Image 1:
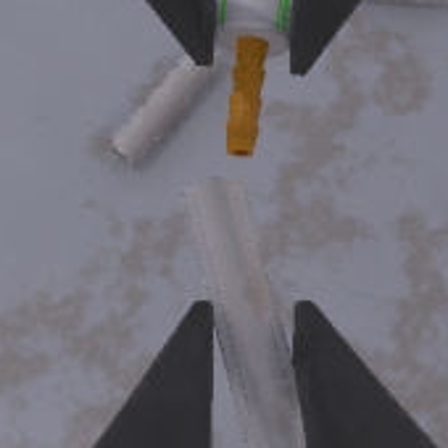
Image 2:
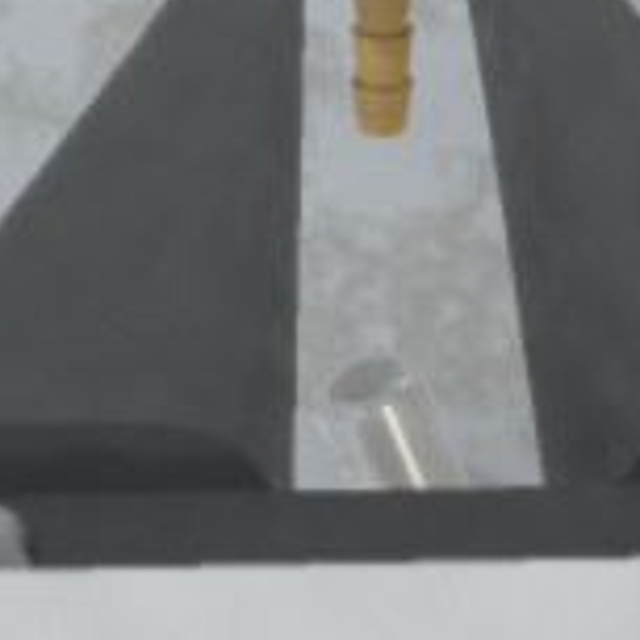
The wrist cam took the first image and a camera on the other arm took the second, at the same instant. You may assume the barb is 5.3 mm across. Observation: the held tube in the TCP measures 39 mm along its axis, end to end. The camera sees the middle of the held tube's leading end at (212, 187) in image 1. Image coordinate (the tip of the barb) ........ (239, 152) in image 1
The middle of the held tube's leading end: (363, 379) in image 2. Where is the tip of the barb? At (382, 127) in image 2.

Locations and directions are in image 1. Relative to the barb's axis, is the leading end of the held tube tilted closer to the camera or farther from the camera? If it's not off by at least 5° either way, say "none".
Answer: none
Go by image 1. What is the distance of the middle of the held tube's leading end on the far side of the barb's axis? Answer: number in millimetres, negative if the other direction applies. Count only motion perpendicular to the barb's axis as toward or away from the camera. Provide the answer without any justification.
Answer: -19.4
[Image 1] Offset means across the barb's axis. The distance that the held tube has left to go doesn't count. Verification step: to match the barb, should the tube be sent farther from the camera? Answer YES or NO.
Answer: YES
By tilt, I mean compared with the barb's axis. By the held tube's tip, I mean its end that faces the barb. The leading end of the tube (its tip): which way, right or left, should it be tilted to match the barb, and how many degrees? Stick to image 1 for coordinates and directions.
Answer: Right, 21°
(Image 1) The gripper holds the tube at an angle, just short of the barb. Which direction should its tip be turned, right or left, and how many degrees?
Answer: Right, 21 degrees
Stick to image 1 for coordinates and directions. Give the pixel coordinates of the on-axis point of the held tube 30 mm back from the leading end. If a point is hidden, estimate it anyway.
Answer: (268, 400)
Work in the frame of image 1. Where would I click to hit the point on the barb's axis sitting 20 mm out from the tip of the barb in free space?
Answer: (225, 278)
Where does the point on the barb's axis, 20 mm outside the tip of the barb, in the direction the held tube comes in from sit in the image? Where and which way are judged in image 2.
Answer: (382, 341)
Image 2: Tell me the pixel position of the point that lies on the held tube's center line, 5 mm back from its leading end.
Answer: (386, 434)
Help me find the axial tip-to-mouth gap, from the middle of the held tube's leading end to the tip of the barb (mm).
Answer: 12.0 mm
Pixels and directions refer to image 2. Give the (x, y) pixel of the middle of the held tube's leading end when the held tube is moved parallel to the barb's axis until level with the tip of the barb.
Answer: (363, 235)
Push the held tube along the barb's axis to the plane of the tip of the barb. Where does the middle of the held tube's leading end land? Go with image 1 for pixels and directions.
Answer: (221, 104)
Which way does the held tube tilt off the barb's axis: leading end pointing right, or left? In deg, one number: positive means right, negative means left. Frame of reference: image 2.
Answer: -21
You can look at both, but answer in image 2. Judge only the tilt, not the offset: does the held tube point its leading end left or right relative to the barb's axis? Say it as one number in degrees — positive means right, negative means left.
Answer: -21
